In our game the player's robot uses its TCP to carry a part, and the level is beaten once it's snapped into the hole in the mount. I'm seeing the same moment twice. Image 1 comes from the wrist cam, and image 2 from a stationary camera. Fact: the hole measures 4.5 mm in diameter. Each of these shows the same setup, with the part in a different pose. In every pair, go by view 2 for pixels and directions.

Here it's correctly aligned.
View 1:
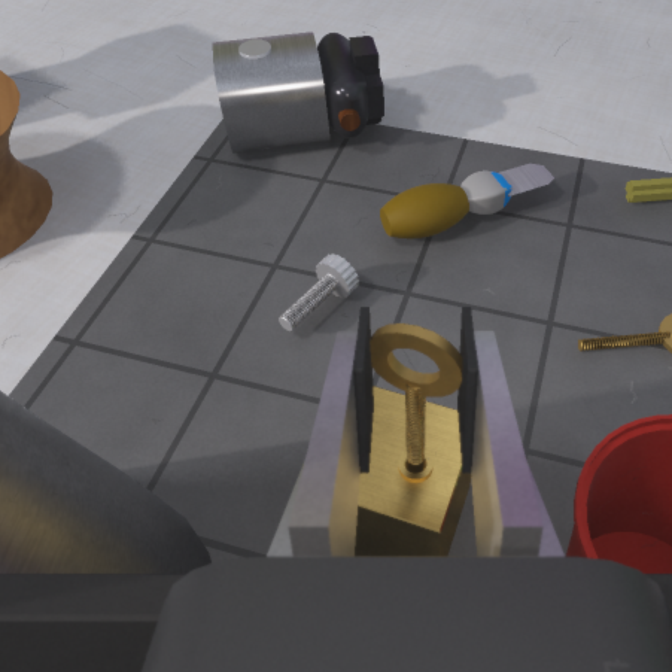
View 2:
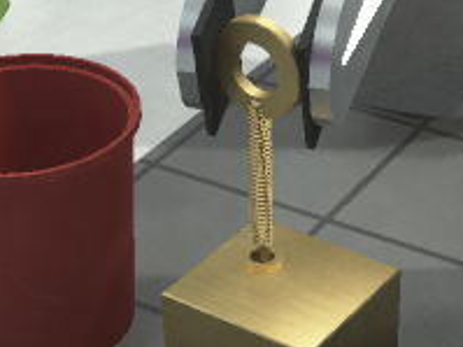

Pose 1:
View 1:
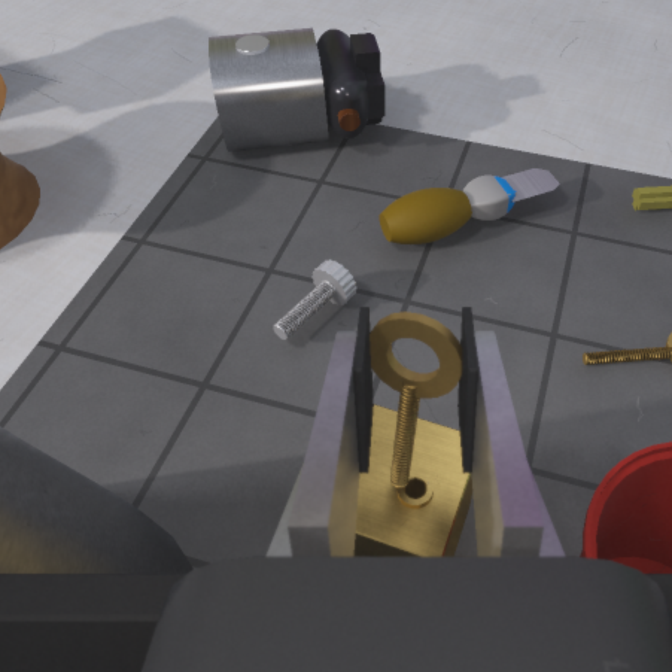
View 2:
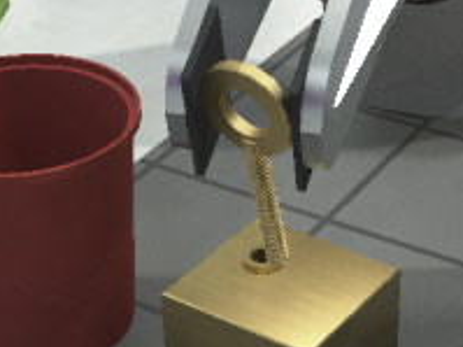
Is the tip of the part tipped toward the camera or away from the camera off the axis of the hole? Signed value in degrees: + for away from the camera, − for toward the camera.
10

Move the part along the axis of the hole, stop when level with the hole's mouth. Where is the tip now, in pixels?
(278, 261)

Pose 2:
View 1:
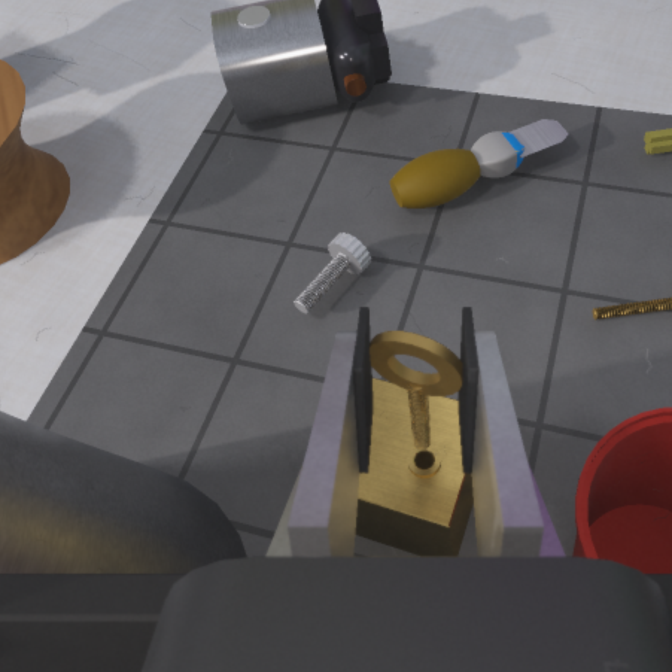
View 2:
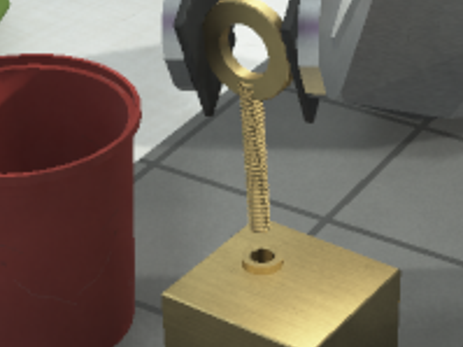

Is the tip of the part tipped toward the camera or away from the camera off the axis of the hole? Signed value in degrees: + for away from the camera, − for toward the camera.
-1

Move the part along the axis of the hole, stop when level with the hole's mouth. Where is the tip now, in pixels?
(260, 259)

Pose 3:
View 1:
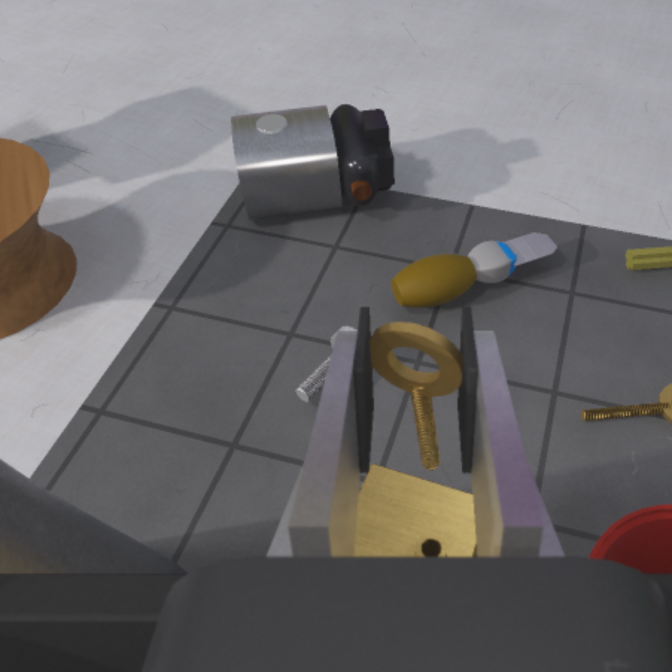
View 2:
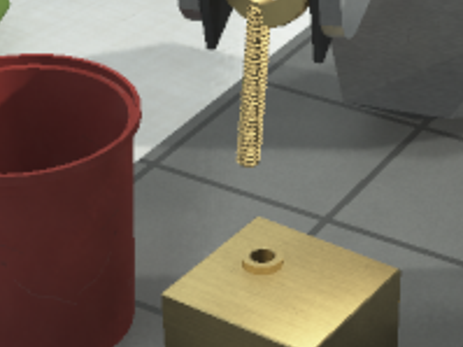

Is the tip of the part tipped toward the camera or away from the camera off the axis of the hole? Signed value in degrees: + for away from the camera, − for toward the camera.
3

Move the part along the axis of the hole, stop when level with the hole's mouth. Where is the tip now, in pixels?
(250, 281)
